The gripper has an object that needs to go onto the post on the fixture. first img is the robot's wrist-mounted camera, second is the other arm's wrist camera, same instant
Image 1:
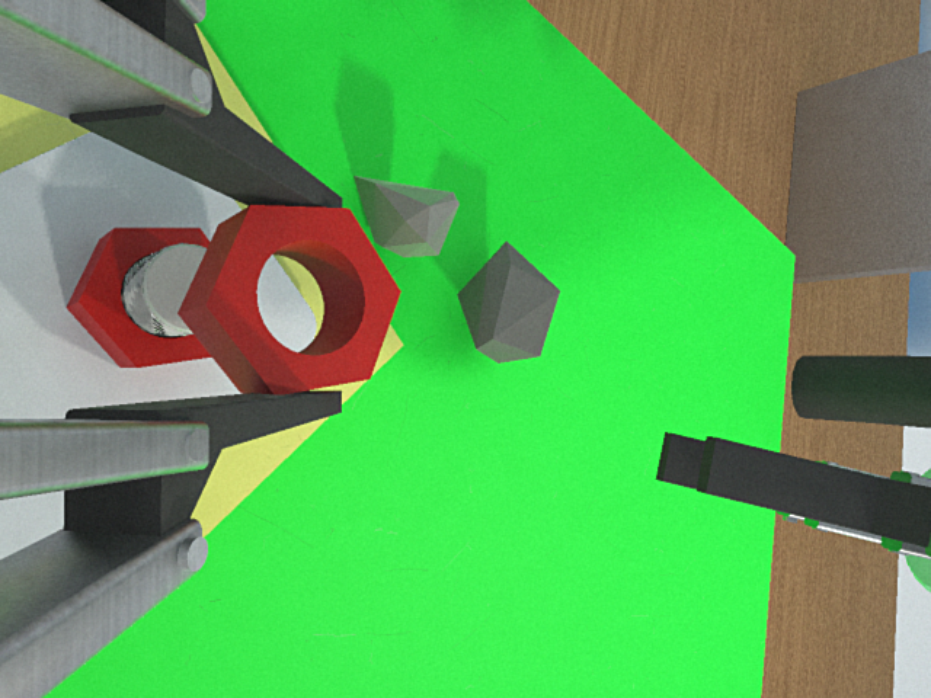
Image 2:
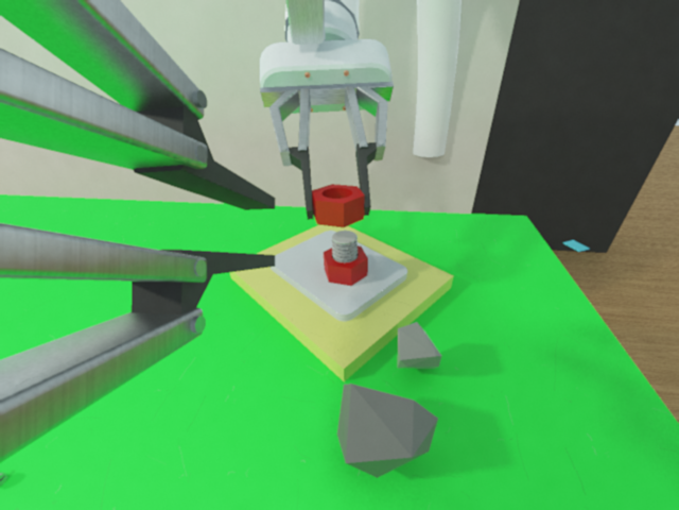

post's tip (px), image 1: (193, 288)
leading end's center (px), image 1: (276, 306)
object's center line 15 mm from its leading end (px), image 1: (303, 300)
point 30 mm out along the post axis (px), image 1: (237, 274)
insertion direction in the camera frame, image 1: [-0.67, 0.02, 0.75]
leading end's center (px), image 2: (338, 216)
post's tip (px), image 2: (344, 236)
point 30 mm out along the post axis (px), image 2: (343, 205)
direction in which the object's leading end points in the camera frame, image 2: [0.03, 0.85, 0.53]
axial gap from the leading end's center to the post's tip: 25.8 mm
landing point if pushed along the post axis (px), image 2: (339, 242)
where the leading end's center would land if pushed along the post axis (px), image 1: (235, 313)

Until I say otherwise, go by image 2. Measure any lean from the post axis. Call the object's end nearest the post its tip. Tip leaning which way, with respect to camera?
Toward the camera.

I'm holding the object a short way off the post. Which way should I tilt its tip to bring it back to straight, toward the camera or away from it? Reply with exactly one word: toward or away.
away

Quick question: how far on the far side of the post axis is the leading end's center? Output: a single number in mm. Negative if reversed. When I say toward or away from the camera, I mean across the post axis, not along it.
-11.3

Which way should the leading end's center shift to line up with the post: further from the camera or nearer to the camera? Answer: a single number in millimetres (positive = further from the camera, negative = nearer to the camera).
11.3
